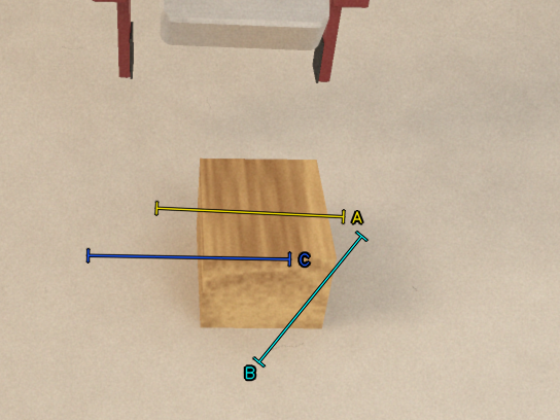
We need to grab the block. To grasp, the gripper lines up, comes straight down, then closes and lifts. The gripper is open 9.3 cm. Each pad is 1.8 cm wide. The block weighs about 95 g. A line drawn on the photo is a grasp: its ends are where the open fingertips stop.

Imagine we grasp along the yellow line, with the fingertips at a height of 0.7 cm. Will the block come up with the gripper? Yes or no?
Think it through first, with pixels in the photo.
Open fingertips: (156, 208) and (343, 216)
Way in: clear.
The fingers overlap it by 3.6 cm from their tips.
Width at the pads: 5.4 cm
Once gripped, the pads press on it head-on.
Weight: about 95 g
Center of mass: (259, 241), 3.3 cm horizontally from the middle of where it's gripped
The pads can hold that.
Answer: Yes
